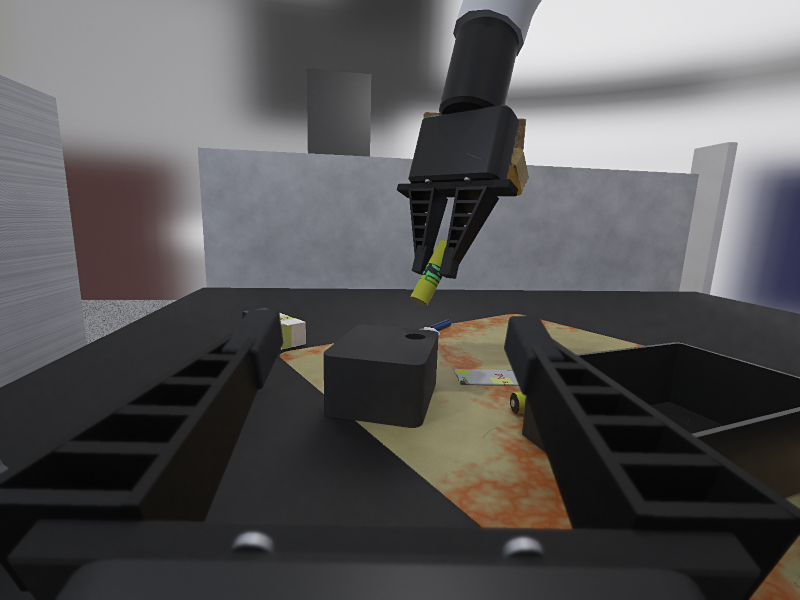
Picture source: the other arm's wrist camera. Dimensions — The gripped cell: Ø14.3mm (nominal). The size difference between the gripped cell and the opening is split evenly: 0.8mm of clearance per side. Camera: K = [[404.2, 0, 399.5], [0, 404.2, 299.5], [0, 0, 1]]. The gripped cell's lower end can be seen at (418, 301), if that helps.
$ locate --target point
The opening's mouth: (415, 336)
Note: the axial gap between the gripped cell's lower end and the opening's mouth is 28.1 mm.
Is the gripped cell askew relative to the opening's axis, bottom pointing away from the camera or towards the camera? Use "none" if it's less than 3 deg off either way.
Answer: towards

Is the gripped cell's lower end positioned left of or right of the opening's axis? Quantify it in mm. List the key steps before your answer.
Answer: Bottom at (418, 301), opening at (415, 336)
Gap along the axis ≈ 28.1 mm
Pushed straight in, it lands at (417, 337)
Its miss has a component of 2.0 px right
Scale that way ≈ 1.31 px/mm
Offset = 2.0 / 1.31 = 1.5 mm
So: 1.5 mm right
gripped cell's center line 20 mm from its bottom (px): (430, 278)
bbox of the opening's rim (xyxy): [405, 333, 425, 339]
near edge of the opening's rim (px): (415, 339)
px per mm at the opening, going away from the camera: 0.4
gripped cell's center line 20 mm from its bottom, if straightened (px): (419, 274)
